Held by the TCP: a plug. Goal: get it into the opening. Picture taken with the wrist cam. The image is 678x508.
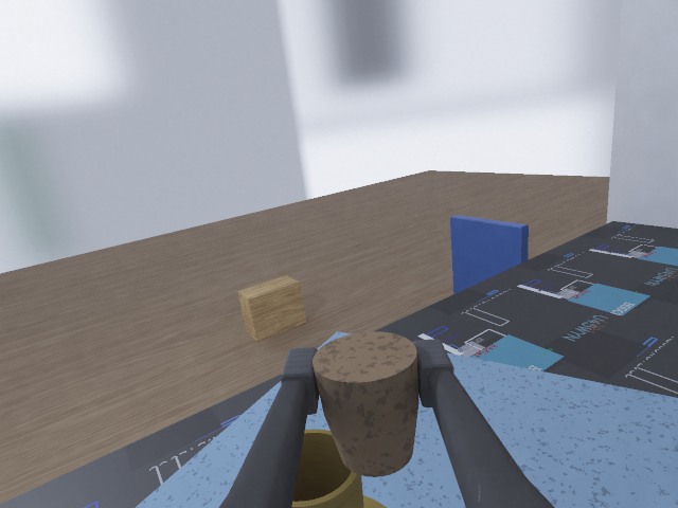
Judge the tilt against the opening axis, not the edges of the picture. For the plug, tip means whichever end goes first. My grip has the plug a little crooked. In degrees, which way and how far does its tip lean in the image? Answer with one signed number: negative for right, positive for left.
-3°
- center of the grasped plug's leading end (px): [376, 449]
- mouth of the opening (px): [306, 463]
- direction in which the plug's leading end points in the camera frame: [0.13, 0.96, 0.23]
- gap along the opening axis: 2.5 mm
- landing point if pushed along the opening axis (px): [377, 457]
